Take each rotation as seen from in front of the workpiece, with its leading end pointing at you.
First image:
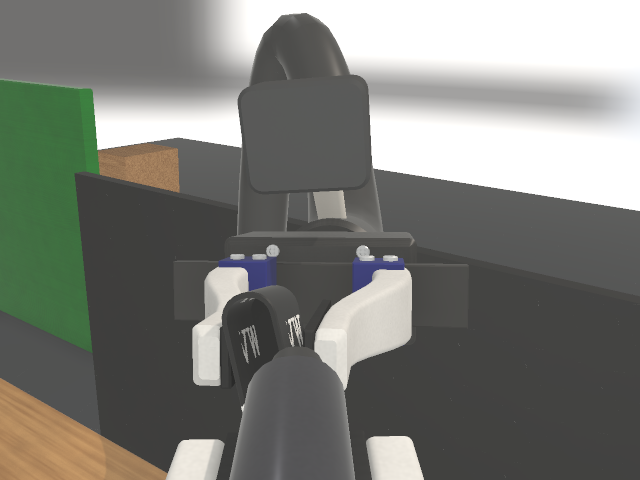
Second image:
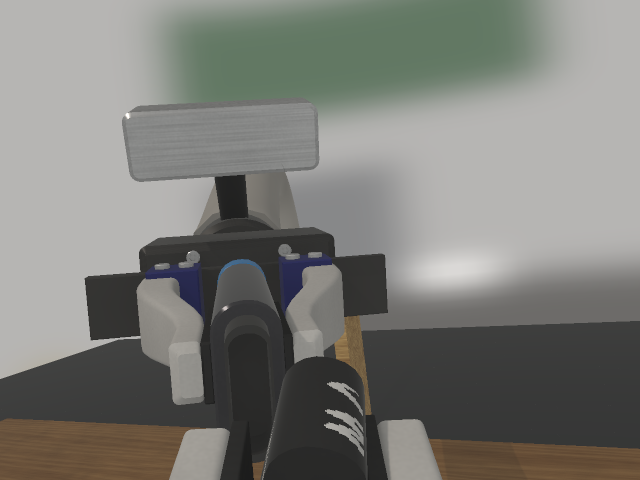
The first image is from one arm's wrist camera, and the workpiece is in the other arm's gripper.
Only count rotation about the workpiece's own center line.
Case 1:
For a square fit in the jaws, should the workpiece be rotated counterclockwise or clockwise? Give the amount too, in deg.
Clockwise, 14 deg

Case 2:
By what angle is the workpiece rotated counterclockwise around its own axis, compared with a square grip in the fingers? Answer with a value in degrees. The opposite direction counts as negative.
14
